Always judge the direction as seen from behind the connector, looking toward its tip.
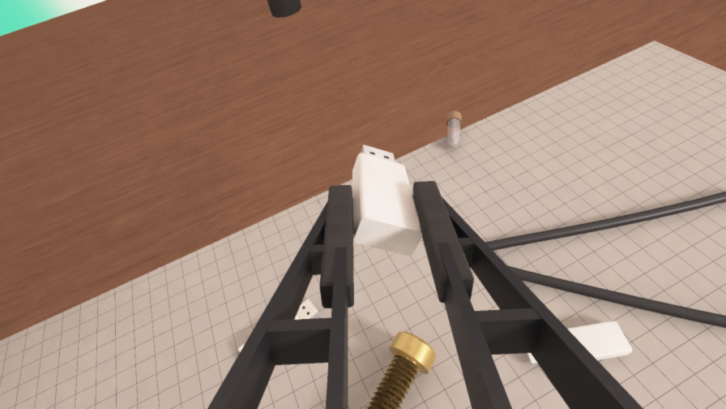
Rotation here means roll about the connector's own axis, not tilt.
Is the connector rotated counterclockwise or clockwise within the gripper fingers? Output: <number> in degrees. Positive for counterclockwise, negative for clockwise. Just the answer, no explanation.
-20

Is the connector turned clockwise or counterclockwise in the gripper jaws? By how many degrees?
20° clockwise
